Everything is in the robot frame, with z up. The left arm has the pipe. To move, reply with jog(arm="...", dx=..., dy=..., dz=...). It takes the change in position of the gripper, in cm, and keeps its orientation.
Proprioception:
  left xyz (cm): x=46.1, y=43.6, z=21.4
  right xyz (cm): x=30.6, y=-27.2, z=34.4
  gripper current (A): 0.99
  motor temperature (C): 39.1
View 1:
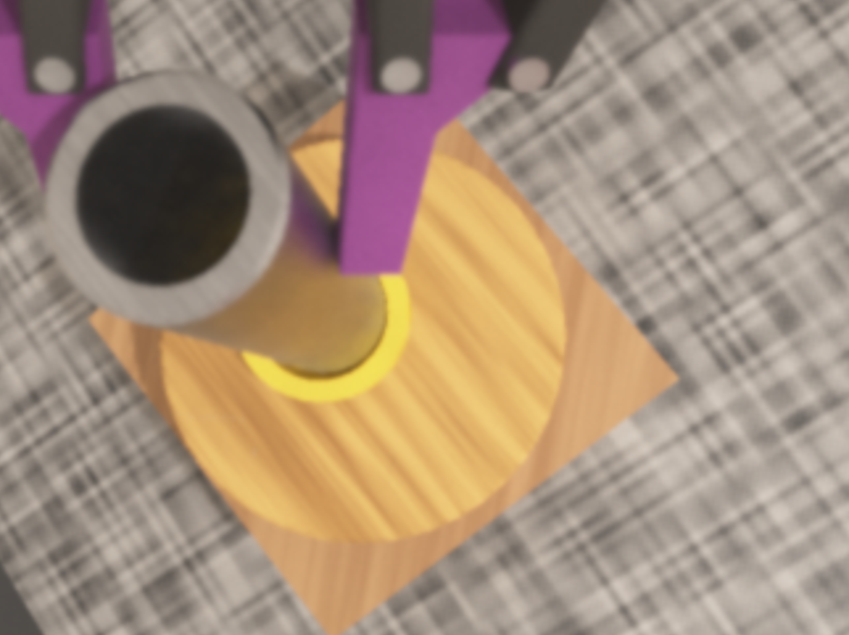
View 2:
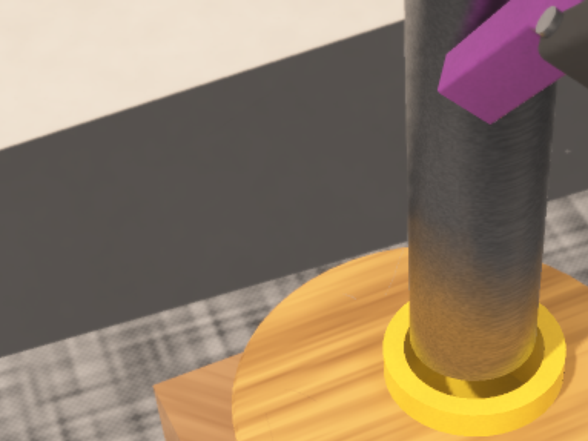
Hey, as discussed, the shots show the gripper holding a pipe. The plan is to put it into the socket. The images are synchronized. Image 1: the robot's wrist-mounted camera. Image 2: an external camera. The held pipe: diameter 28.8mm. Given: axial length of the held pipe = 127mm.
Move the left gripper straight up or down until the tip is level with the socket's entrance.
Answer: jog(arm="left", dx=0.0, dy=0.0, dz=-0.6)
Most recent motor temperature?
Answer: 39.1 C
